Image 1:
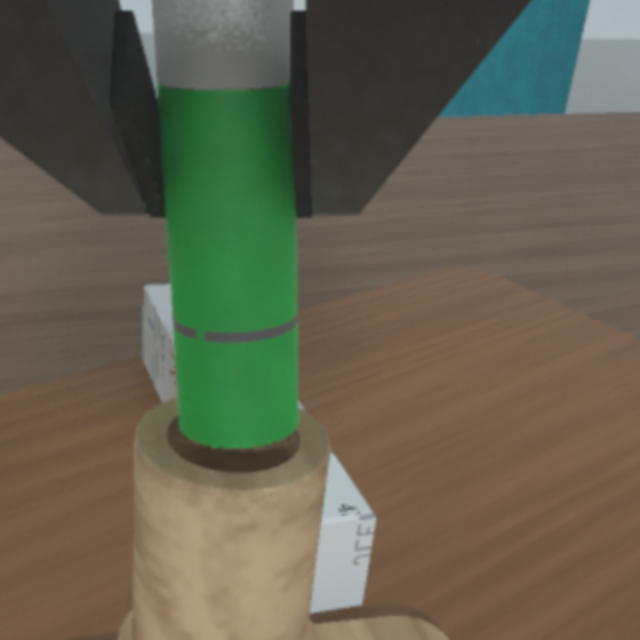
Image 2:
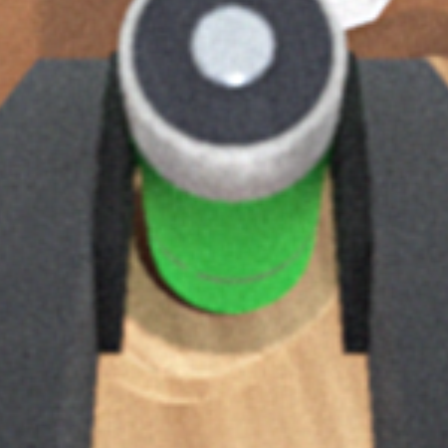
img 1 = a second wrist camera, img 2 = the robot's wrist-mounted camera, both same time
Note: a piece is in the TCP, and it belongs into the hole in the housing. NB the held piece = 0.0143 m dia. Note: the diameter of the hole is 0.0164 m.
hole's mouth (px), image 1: (233, 436)
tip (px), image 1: (239, 425)
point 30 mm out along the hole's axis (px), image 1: (250, 198)
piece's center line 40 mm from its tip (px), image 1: (225, 74)
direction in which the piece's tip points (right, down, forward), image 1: [0.00, 0.90, 0.43]
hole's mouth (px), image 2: (223, 222)
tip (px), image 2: (232, 233)
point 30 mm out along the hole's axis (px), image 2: (264, 170)
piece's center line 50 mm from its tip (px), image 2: (232, 49)
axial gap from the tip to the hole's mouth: 2 mm
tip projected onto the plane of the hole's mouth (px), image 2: (229, 236)
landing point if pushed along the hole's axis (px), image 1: (238, 441)
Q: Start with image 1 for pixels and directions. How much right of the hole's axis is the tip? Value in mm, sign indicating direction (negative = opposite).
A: 1
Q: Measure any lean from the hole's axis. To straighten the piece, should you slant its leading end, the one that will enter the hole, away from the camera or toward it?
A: away
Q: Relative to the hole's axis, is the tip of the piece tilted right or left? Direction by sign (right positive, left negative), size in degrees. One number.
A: 6
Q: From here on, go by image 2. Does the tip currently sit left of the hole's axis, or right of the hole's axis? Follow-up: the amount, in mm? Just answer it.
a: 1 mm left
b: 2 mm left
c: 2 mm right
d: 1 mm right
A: d
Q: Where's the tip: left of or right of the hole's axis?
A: right
